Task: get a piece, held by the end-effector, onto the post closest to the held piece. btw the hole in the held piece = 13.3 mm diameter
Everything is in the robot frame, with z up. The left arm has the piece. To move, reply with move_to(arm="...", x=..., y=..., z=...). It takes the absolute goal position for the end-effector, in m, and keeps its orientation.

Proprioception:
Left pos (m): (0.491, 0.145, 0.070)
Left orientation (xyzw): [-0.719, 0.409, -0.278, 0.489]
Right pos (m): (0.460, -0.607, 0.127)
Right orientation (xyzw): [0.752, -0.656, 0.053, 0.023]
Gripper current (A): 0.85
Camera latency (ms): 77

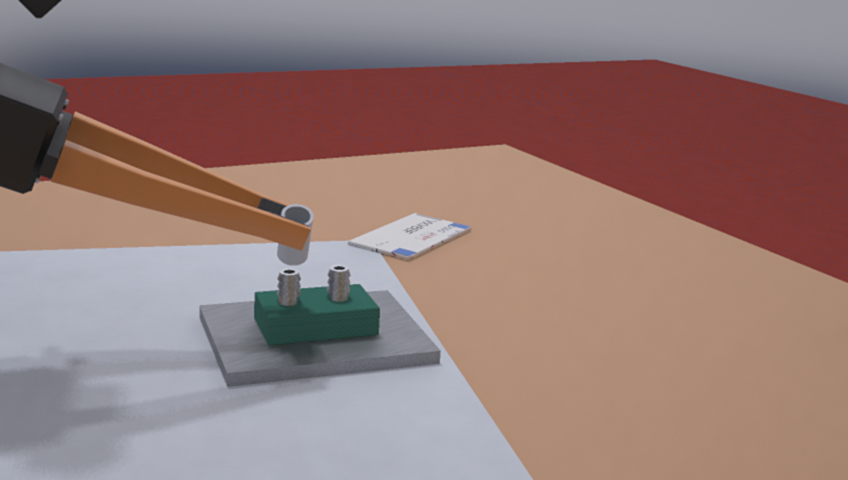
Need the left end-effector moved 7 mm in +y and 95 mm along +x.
move_to(arm="left", x=0.586, y=0.152, z=0.070)
